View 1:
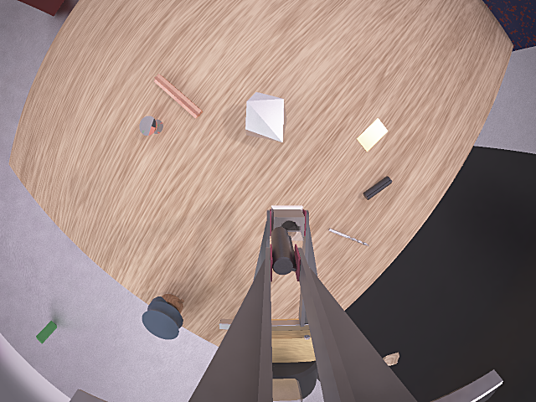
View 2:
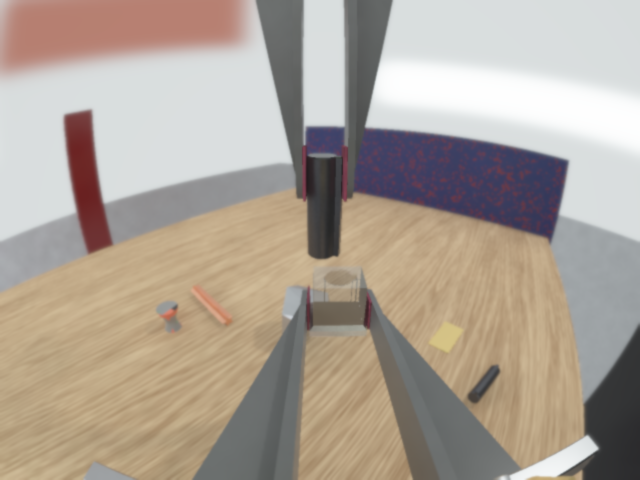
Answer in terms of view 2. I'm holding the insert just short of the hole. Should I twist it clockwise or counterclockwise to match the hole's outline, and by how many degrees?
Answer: Counterclockwise, 18 degrees.
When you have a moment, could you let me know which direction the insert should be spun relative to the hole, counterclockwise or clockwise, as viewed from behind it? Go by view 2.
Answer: Counterclockwise
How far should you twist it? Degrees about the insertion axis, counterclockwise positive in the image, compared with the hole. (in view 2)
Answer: +18
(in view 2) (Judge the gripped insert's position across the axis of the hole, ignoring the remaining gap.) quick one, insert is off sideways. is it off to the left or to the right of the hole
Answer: to the left
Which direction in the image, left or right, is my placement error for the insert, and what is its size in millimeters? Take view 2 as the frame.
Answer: Left, 6.8 mm
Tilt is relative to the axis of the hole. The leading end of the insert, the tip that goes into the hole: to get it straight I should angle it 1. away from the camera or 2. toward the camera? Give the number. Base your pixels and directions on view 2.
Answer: 2
